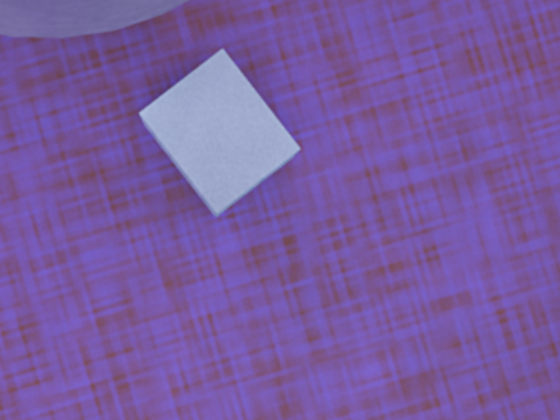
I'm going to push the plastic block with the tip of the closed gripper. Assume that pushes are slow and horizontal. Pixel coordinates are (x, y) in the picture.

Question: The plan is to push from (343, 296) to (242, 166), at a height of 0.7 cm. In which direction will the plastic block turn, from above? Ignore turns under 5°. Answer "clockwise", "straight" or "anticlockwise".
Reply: straight
